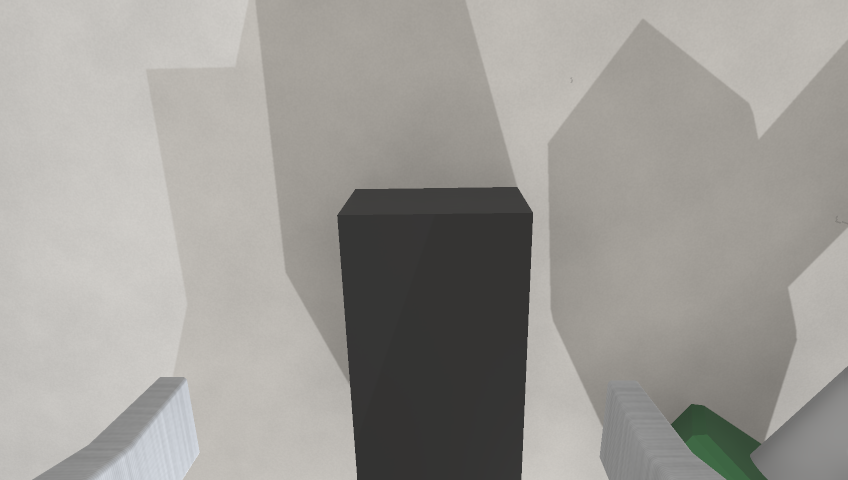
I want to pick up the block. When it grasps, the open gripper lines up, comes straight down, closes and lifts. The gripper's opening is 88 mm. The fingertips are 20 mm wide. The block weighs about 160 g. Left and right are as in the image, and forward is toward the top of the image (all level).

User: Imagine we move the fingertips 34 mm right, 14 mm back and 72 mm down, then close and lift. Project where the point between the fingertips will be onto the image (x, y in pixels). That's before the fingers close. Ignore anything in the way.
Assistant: (509, 324)

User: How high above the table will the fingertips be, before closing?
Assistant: 12 mm

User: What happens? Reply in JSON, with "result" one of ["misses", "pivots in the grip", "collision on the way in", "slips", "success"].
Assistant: {"result": "collision on the way in"}

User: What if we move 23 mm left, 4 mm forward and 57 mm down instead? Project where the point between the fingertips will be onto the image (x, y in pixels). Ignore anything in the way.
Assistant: (337, 290)

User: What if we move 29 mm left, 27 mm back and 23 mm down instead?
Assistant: (299, 448)
